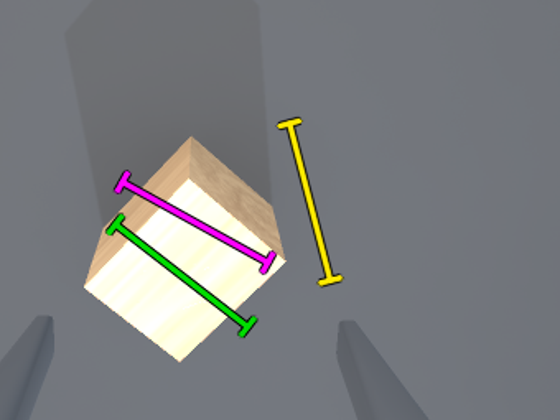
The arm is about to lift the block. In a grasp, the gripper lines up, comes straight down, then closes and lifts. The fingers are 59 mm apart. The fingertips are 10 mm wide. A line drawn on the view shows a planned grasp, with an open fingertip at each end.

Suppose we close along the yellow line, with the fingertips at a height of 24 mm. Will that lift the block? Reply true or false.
false
